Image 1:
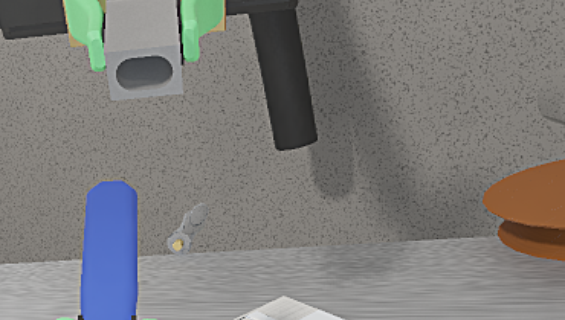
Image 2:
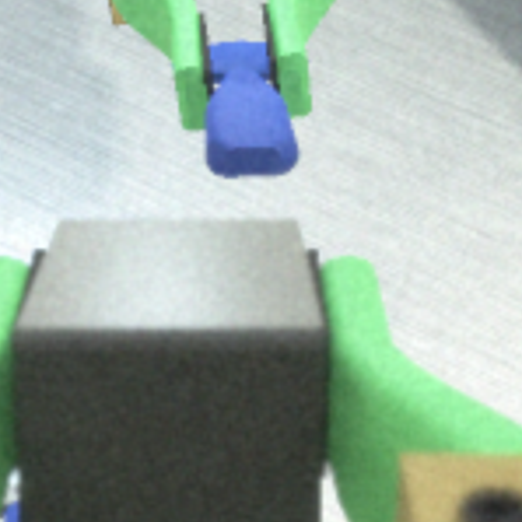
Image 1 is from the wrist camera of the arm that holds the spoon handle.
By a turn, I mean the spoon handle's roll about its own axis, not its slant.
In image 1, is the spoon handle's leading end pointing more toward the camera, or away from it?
Away

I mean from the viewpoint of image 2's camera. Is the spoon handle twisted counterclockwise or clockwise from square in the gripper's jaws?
Clockwise

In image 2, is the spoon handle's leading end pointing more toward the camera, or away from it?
Toward
